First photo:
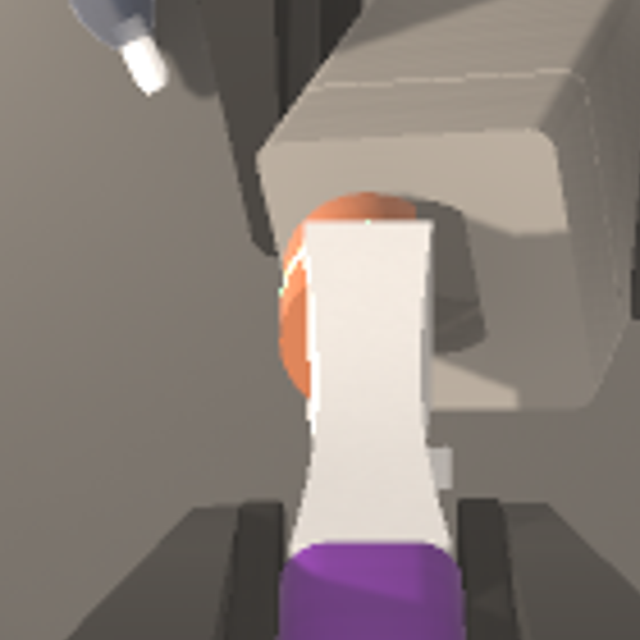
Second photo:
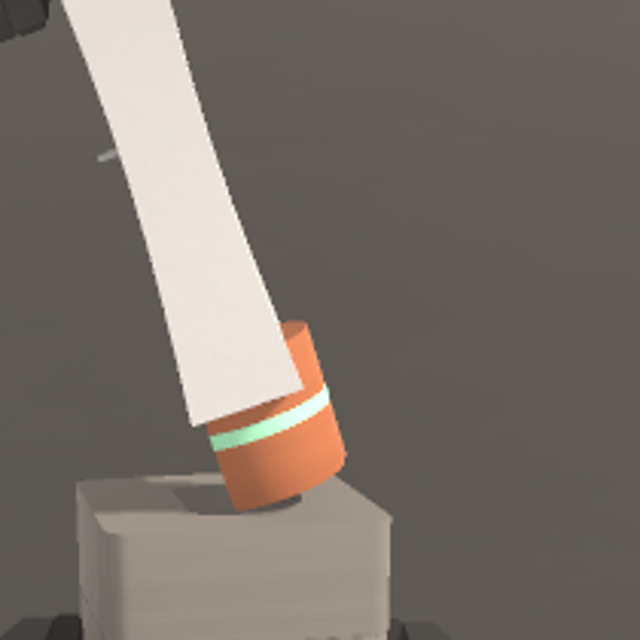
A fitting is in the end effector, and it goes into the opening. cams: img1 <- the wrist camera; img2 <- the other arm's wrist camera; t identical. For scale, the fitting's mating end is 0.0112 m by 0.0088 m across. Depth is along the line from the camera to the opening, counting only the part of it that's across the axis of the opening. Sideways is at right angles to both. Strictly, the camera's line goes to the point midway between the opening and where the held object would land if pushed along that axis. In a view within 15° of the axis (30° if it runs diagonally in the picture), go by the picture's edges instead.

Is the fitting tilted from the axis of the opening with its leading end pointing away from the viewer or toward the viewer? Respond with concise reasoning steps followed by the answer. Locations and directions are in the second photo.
If it were straight, the fitting would be seen about 79° from end-on
It's seen about 76° from end-on
Its tail end leans 79 - 76 = 3° toward the viewer, so its leading end points away from the viewer
Final answer: away

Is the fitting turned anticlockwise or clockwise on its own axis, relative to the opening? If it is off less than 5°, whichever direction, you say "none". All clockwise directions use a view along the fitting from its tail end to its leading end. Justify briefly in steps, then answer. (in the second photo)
Across its leading end, its midline runs from (221, 501) to (328, 465)
Matched to the opening, that would run from (222, 503) to (327, 463)
So it's rolled about 11° clockwise
Final answer: clockwise

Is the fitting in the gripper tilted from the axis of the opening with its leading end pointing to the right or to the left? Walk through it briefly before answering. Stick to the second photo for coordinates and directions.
Leading end at (274, 483)
30 mm back along its center line: (141, 69)
If it were straight, that would be at (276, 43)
The difference has a component of 134.5 px to the left
At about 14.79 px/mm, that's 134.5 / 14.79 = 9.1 mm
Its tail end leans asin(9.1 / 30) = 18° that way, so its leading end points to the right
Final answer: right

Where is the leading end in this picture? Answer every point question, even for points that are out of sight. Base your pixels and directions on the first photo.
(368, 267)

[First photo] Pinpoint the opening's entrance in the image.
(427, 277)

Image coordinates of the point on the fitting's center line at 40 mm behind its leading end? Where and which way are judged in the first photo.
(371, 607)

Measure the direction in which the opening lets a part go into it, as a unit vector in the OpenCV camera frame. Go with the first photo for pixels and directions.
[0.31, -0.60, 0.73]

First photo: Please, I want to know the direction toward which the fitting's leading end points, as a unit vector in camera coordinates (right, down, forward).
[0.01, -0.59, 0.81]

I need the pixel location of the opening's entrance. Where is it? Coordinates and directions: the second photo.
(224, 498)

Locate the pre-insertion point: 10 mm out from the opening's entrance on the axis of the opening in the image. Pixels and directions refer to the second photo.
(223, 362)

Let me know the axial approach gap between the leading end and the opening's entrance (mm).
1.3 mm

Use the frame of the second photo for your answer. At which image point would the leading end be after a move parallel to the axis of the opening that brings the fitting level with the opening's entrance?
(274, 500)

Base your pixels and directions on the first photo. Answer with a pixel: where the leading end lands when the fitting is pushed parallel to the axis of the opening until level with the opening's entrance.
(373, 257)
